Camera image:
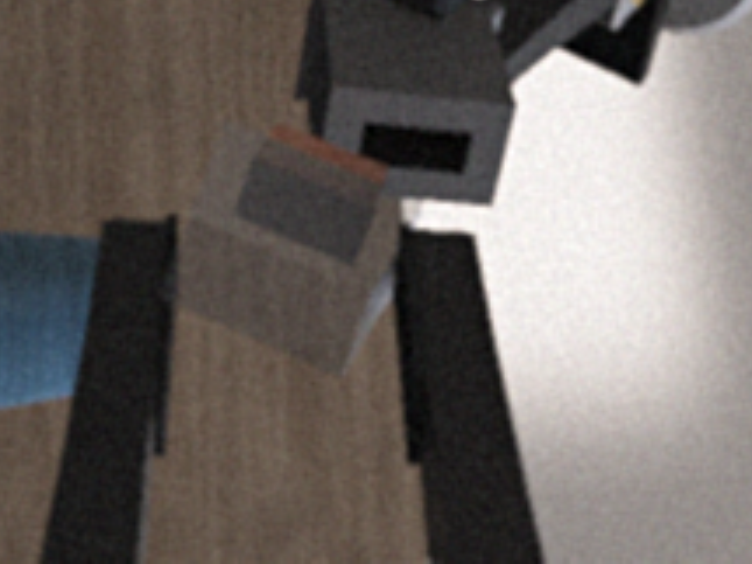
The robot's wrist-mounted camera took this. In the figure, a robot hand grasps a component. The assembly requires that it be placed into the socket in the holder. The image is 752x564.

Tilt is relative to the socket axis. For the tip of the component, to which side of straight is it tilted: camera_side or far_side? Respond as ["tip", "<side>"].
["tip", "far_side"]
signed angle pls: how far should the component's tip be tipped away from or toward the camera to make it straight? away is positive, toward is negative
-26.9°
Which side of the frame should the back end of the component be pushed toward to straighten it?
Right
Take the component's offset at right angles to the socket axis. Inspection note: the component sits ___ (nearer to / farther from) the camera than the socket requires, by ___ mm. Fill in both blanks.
Nearer to, 7 mm
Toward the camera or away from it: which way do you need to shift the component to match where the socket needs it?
Away
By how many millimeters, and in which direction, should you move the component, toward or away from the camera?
7 mm away from the camera
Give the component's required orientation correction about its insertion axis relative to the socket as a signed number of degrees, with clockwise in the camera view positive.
-10.8°
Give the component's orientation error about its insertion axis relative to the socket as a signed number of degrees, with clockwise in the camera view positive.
10.8°
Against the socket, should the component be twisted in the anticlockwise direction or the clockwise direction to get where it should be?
anticlockwise
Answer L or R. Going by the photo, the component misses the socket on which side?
L
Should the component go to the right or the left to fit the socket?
It should go to the right.
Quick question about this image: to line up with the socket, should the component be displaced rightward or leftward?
It should be displaced rightward.
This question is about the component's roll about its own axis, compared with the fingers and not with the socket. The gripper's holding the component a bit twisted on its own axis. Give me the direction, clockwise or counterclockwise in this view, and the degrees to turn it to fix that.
Counterclockwise, 18.4°
